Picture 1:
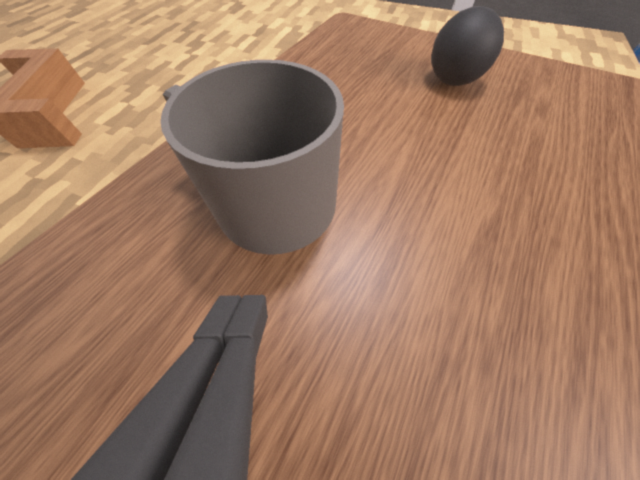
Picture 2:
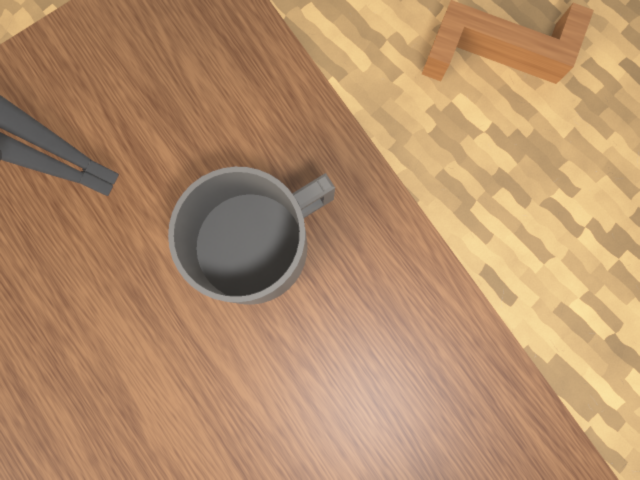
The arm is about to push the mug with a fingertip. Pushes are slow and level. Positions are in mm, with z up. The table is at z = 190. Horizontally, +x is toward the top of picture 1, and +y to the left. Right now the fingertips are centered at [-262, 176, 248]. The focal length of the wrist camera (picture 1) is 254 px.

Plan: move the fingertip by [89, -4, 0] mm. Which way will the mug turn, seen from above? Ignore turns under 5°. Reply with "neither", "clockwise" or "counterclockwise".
counterclockwise
